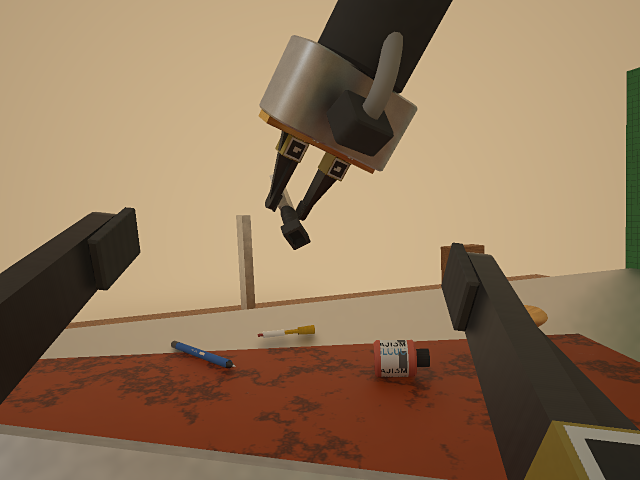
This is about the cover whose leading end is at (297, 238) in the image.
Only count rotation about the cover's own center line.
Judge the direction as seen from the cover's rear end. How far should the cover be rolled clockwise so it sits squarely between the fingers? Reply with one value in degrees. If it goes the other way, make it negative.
32
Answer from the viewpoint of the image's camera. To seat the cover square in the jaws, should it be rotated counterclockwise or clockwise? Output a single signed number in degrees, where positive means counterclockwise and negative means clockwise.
32
